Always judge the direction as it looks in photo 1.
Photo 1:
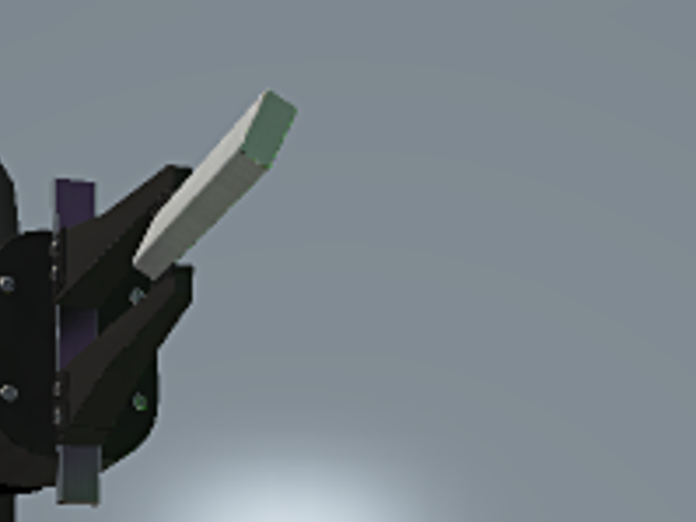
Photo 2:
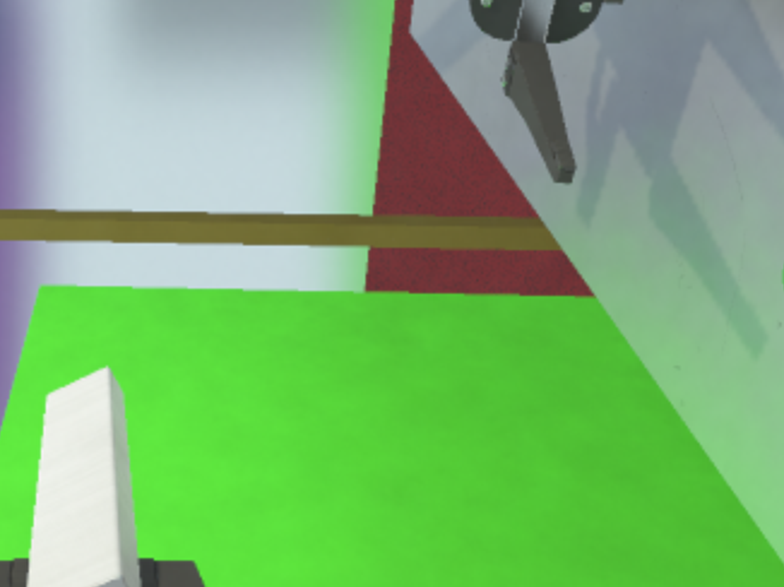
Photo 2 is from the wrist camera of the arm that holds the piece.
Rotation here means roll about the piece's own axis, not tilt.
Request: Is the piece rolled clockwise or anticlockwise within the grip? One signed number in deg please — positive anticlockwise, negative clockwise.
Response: -26.3
